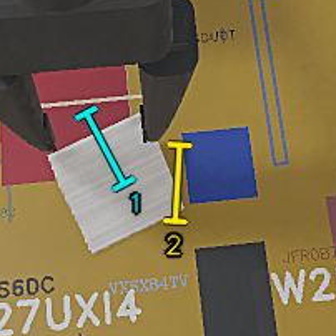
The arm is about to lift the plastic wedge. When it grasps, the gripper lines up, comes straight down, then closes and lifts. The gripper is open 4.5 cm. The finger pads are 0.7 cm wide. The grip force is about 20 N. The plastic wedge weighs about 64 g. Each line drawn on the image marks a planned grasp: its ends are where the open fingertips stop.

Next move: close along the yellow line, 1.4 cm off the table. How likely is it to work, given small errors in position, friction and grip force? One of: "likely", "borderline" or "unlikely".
unlikely
